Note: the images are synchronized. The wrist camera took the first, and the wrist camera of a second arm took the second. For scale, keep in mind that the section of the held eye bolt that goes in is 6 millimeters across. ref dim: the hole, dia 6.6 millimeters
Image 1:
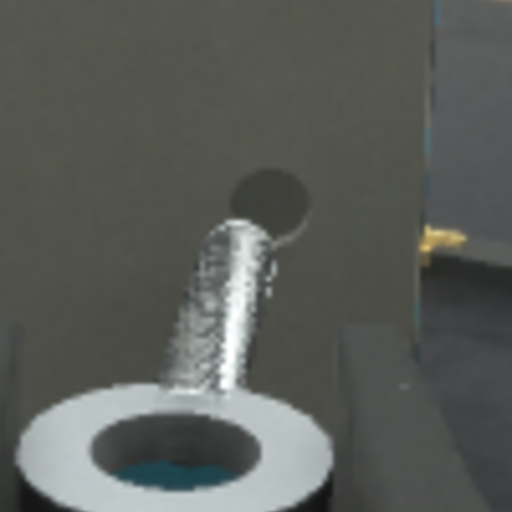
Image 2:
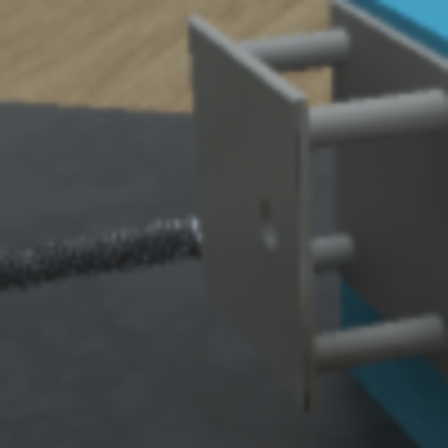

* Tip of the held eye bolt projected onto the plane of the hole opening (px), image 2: [261, 226]
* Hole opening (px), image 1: [270, 207]
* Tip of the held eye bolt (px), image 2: [197, 236]
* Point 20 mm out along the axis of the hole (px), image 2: [121, 247]
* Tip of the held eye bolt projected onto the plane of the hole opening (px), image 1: [236, 220]
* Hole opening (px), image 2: [267, 224]
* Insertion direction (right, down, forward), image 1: [-0.01, -0.35, 0.94]
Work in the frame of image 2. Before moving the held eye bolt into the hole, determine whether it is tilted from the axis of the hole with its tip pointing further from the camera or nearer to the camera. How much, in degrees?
Nearer, 8 degrees
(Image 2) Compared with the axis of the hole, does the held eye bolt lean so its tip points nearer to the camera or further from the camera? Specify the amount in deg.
Nearer, 8 degrees
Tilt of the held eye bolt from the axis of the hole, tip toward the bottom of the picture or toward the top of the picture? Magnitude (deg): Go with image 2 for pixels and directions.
Up, 1 degree
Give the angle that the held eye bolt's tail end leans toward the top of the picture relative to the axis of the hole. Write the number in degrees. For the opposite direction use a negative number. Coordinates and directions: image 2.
-1
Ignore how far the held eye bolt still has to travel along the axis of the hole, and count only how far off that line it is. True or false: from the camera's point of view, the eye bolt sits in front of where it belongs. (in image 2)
False
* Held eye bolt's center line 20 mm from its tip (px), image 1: [208, 361]
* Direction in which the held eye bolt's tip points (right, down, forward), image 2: [0.97, -0.21, 0.14]
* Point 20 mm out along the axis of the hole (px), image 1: [278, 286]
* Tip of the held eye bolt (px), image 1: [238, 255]
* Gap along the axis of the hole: 9.0 mm
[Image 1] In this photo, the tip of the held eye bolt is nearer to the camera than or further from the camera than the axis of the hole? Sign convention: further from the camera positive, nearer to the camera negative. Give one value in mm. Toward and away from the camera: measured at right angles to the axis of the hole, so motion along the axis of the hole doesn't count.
0.9
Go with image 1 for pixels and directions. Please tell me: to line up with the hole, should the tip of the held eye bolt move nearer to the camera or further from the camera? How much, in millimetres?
Nearer, 0.9 mm
